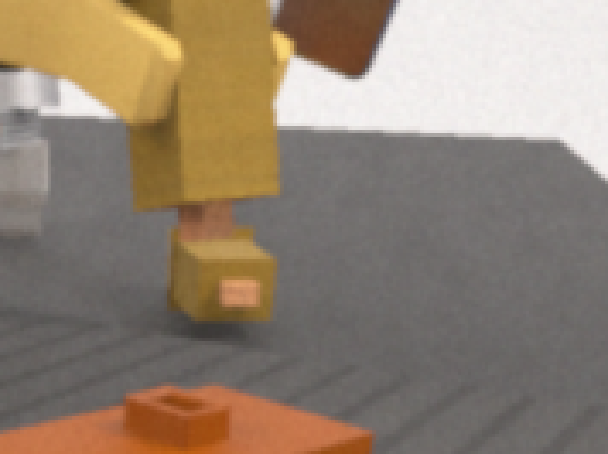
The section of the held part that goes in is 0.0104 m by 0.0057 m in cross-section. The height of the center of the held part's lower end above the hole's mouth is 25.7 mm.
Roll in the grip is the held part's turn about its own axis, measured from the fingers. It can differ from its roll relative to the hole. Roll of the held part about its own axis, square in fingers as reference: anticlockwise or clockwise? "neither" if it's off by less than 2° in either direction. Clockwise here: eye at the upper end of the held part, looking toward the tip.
clockwise
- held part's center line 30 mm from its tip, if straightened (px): [219, 45]
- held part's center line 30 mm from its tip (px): [194, 48]
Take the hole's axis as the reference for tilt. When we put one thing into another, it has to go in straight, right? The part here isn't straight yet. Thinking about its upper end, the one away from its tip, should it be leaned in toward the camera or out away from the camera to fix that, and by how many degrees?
In toward the camera, 9 degrees.
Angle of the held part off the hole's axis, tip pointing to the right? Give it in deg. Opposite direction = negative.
8
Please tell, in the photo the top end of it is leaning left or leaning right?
left
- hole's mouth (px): [177, 400]
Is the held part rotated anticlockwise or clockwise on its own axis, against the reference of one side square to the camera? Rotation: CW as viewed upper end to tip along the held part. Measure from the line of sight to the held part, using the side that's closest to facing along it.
anticlockwise
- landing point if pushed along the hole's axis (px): [196, 386]
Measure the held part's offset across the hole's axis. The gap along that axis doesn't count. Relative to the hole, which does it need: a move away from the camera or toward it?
toward
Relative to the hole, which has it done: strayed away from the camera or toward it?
away
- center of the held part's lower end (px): [206, 240]
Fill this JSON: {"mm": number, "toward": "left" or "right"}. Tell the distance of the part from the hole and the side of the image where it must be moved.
{"mm": 3.3, "toward": "left"}
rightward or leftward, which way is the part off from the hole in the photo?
rightward
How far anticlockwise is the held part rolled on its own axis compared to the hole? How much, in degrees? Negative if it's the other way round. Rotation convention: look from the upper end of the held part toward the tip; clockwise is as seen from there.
-22
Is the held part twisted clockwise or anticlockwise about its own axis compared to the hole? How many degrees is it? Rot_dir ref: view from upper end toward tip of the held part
clockwise, 22°
